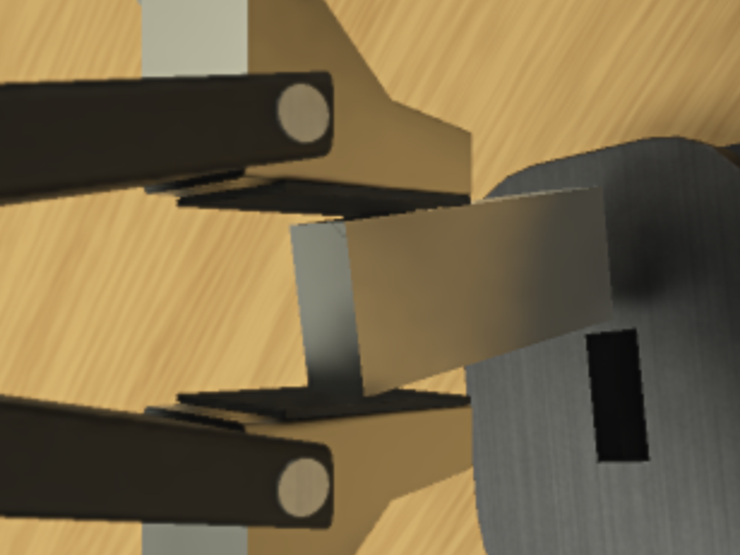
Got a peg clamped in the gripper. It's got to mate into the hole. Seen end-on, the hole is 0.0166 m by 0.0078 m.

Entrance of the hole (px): [616, 396]
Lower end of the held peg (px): [582, 253]
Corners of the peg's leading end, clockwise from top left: [551, 189], [602, 186], [613, 319], [563, 318]
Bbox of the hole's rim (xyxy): [585, 328, 649, 463]
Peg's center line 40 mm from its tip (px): [351, 304]
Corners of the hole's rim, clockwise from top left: [585, 333], [636, 328], [649, 461], [597, 463]
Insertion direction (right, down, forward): [0.62, 0.00, 0.78]
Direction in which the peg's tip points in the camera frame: [0.60, -0.15, 0.78]
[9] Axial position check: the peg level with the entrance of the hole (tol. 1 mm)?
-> No
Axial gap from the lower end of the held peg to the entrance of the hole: 5.7 mm
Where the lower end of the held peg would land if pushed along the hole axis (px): [607, 255]
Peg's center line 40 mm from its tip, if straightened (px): [343, 240]
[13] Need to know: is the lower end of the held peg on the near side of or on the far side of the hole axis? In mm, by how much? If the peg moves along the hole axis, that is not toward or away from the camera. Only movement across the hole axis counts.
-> Far side, 0.6 mm
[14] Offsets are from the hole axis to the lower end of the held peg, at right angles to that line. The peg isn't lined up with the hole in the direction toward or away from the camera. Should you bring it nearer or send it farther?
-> Nearer
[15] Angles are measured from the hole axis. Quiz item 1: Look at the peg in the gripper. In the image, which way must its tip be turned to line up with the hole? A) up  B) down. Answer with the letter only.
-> B
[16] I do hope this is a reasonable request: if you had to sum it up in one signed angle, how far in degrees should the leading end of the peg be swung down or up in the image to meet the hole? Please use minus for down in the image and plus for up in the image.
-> -9°
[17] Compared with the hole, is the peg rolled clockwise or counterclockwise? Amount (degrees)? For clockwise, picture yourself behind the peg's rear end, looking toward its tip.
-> Clockwise, 7°
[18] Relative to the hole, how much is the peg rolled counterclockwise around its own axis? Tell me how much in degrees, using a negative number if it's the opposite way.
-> -7
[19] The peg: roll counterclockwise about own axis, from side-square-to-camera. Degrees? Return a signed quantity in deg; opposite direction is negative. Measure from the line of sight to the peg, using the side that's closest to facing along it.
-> -9
